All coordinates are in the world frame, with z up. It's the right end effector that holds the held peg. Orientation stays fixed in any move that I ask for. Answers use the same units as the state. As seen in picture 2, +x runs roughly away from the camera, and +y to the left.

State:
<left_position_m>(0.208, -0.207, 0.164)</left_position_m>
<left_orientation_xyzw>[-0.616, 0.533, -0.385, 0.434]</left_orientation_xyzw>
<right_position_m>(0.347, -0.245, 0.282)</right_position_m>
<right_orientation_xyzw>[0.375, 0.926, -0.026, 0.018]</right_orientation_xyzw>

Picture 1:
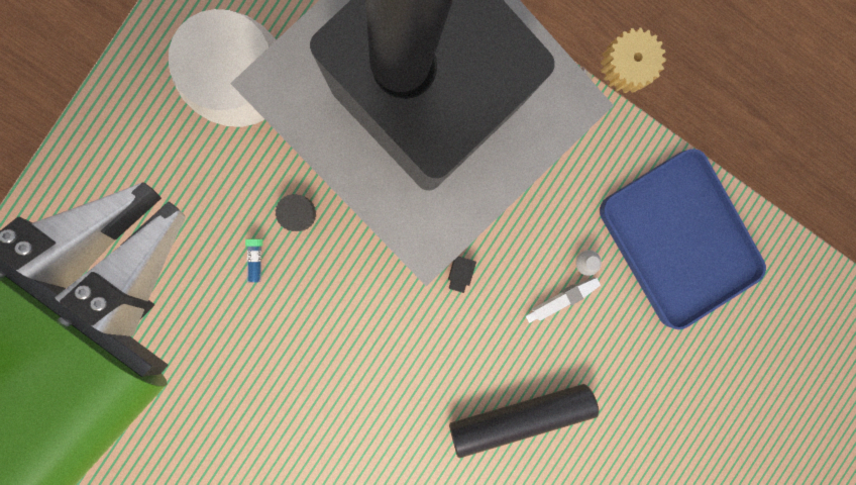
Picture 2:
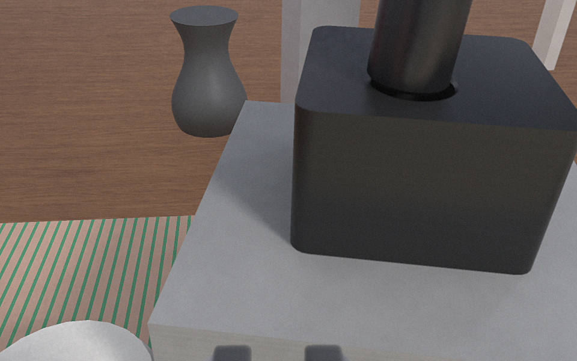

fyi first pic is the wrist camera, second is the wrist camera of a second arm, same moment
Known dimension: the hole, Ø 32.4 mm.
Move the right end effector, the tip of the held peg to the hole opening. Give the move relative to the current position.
(0.001, -0.003, -0.001)
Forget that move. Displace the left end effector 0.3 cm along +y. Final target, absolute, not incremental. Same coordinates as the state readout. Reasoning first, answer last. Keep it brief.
Now at (0.208, -0.207, 0.164)
Move by (0.000, 0.003, 0.000)
x: 0.208 + 0.000 = 0.208
y: -0.207 + 0.003 = -0.204
z: 0.164 + 0.000 = 0.164
So: (0.208, -0.204, 0.164)
